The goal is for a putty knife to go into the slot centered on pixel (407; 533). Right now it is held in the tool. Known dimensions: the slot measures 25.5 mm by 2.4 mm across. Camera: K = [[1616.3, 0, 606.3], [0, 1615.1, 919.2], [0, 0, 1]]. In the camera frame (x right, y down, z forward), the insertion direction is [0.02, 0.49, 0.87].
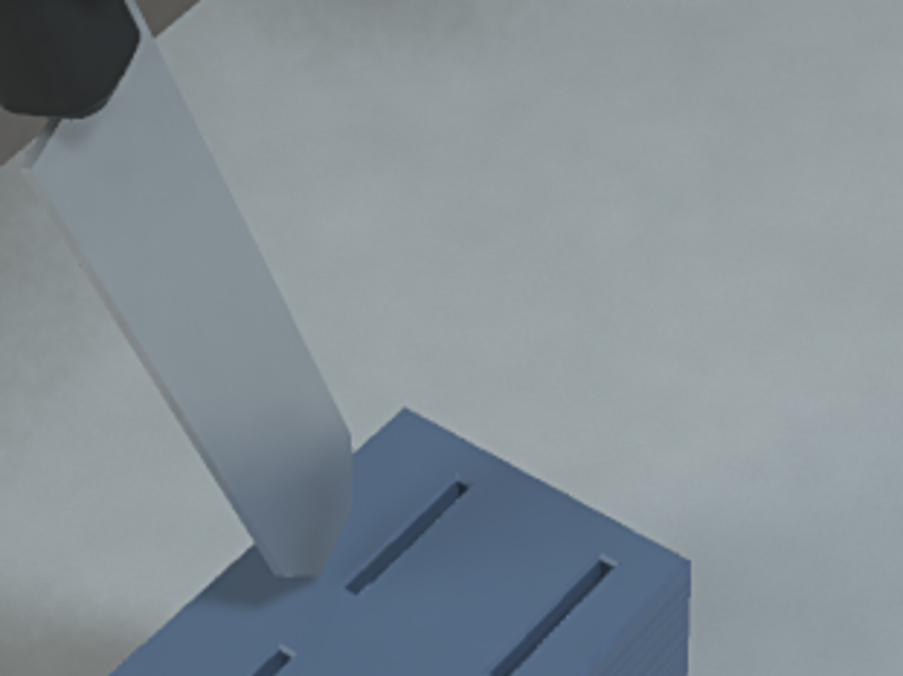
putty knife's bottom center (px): (334, 541)
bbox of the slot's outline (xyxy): [343, 477, 469, 592]
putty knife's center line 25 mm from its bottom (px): (266, 418)
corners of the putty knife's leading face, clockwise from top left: (347, 507), (352, 508), (321, 575), (316, 574)
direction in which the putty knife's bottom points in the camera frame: [0.20, 0.42, 0.88]
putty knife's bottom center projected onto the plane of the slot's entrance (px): (337, 553)

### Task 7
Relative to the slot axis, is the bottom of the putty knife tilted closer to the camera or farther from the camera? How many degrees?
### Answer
1° farther

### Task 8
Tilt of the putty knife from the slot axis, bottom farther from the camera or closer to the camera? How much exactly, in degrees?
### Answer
1° farther

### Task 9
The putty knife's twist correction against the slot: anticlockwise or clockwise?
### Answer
The twist correction is clockwise.

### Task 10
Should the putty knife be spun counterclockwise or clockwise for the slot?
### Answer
Clockwise

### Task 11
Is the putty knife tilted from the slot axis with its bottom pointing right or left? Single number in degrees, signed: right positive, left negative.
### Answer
11

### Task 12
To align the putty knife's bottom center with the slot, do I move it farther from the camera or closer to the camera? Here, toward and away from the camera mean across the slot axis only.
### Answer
farther

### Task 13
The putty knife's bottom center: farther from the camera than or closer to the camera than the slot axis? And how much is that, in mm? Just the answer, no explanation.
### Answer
1 mm closer

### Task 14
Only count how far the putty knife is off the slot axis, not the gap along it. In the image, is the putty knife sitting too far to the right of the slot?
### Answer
No

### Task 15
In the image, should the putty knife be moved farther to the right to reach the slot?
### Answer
Yes
